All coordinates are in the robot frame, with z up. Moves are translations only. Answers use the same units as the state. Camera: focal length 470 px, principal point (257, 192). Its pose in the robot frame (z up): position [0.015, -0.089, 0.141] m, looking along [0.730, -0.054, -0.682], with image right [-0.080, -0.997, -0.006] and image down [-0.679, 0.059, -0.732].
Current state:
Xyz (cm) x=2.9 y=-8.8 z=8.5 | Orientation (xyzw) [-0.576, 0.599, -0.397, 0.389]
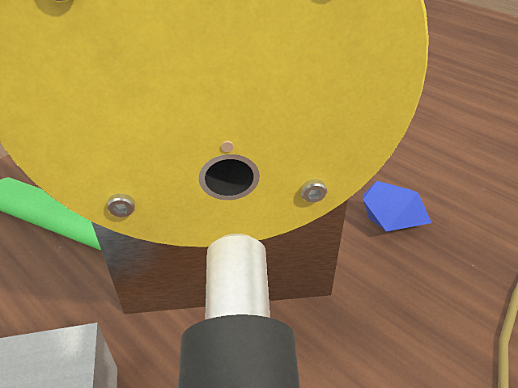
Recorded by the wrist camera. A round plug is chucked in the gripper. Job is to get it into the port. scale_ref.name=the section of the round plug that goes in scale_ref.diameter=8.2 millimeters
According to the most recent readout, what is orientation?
[-0.576, 0.599, -0.397, 0.389]

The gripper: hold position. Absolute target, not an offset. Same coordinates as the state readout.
x=2.9 y=-8.8 z=8.5
